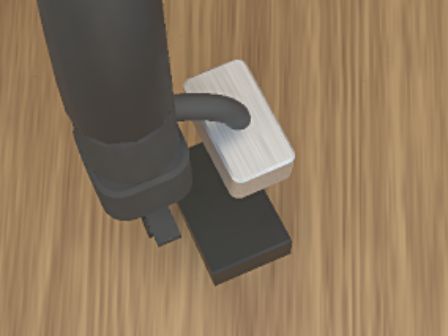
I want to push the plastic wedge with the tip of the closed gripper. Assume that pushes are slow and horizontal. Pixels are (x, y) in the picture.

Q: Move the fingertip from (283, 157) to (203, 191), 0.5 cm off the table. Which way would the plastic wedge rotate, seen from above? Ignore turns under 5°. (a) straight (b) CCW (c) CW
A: b
